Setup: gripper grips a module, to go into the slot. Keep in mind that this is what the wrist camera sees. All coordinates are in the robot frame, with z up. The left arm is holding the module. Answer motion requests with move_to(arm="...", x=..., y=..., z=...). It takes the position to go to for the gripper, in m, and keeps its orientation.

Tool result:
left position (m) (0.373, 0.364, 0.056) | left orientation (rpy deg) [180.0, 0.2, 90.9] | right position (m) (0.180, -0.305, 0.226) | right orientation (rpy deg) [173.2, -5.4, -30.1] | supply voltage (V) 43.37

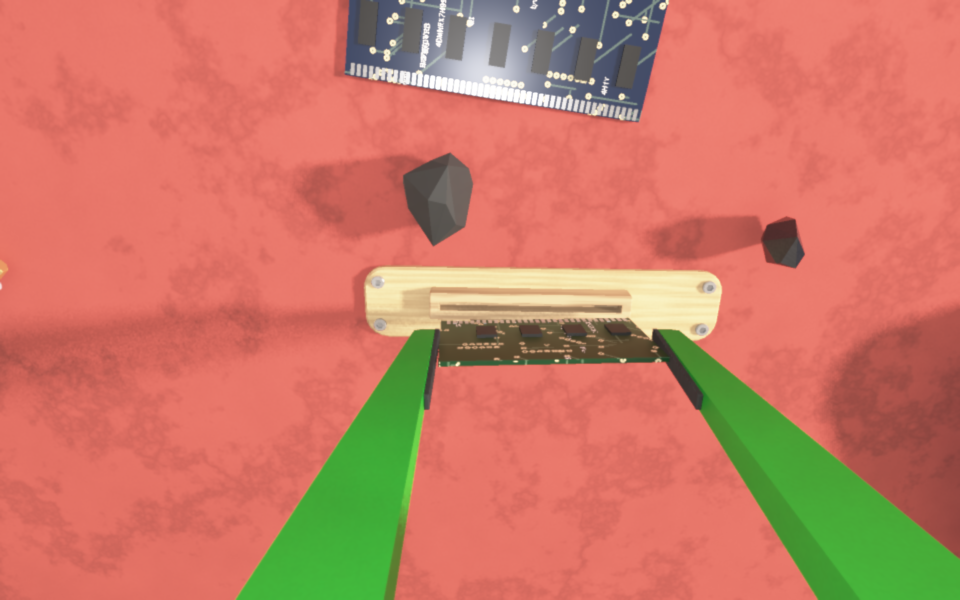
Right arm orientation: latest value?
[173.2, -5.4, -30.1]
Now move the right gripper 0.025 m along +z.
move_to(arm="right", x=0.180, y=-0.305, z=0.251)
